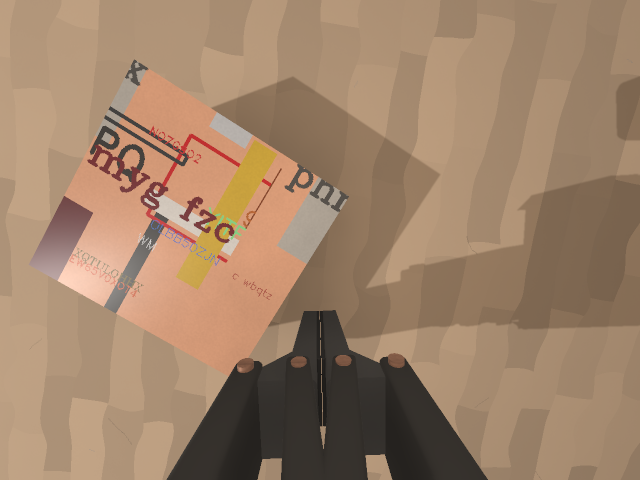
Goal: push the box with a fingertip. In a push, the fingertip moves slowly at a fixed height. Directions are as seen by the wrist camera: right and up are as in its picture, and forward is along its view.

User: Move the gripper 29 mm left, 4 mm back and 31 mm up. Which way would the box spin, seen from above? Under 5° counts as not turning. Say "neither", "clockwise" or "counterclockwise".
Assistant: neither

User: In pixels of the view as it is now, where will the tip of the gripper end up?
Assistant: (257, 270)
